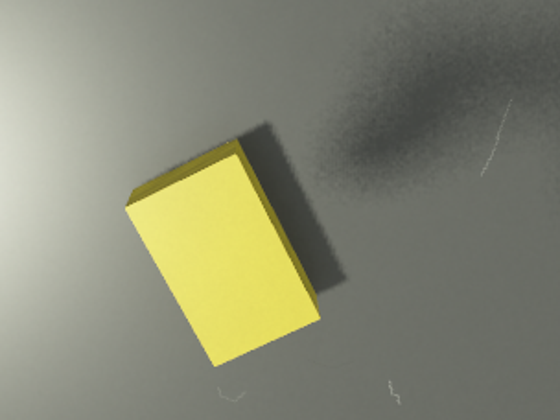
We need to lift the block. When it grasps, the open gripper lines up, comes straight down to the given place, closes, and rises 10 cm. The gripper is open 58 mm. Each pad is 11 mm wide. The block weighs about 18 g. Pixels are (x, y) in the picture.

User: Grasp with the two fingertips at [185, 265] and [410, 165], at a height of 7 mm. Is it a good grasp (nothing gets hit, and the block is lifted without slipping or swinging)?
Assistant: No
